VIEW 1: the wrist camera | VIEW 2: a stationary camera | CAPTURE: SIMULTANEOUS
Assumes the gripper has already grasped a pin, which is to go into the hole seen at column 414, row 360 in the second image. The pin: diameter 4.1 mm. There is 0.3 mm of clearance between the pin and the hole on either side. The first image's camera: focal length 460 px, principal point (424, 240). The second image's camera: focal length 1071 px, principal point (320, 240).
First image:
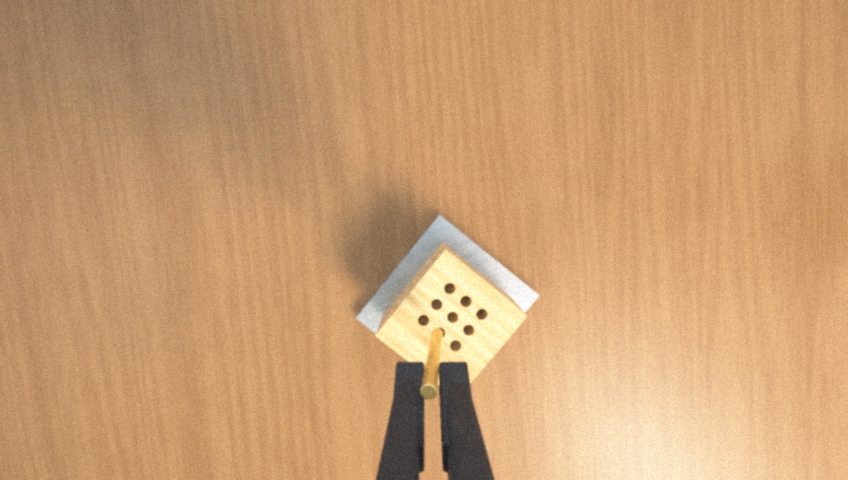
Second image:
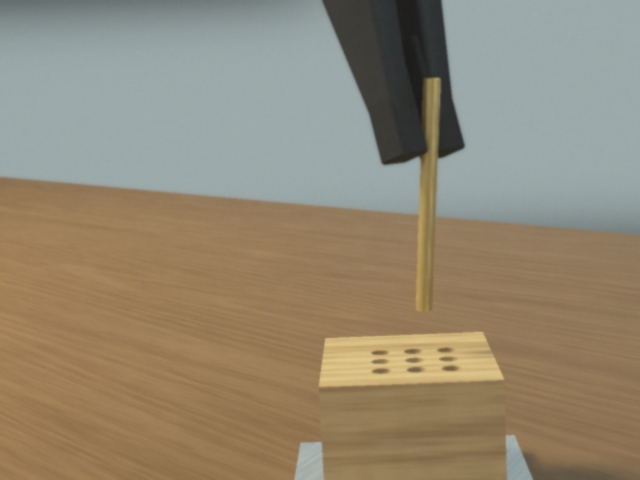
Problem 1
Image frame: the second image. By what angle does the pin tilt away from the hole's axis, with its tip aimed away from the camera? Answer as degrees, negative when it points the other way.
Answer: -1
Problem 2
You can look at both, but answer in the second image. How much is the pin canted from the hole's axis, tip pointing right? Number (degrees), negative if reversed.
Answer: -4
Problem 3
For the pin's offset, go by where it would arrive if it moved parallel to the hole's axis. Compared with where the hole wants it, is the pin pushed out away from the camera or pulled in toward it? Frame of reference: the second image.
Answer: Pushed out
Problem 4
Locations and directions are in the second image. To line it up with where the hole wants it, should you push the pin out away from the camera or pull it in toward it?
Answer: Pull in
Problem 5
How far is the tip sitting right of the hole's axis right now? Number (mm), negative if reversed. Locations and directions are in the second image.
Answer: 2.7
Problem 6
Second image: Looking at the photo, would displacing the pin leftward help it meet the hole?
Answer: Yes
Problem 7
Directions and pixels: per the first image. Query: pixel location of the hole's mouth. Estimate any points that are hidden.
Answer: (452, 317)
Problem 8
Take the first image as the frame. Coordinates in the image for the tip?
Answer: (437, 333)
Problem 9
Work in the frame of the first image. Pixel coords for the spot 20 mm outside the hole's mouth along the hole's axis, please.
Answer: (456, 332)
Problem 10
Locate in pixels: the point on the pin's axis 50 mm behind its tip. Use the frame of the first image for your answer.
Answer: (429, 383)
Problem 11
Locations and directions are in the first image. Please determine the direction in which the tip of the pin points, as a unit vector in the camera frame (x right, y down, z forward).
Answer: [0.07, -0.06, 1.00]
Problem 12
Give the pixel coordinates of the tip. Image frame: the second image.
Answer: (424, 310)
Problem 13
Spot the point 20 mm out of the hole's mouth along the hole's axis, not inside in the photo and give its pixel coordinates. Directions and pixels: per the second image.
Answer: (411, 277)
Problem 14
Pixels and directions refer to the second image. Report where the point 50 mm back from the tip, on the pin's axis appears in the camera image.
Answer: (431, 102)
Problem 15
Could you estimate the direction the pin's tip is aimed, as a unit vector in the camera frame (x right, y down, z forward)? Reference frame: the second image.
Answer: [-0.02, 0.99, 0.14]
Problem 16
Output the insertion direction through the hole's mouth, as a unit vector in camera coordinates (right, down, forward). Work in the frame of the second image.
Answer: [0.05, 0.99, 0.16]
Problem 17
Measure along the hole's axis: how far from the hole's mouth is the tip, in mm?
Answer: 10.5 mm
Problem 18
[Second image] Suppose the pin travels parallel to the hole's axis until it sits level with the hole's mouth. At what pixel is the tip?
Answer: (425, 352)
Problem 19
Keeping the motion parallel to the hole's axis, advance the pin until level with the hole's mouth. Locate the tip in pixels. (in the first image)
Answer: (436, 325)
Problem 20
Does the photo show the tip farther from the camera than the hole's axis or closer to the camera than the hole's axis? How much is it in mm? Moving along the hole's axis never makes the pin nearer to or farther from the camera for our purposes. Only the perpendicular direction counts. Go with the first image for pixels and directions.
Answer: Farther, 2.0 mm
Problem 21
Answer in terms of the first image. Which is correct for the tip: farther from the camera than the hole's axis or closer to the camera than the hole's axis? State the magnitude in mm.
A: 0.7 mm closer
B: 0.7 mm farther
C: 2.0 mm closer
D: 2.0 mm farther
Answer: D
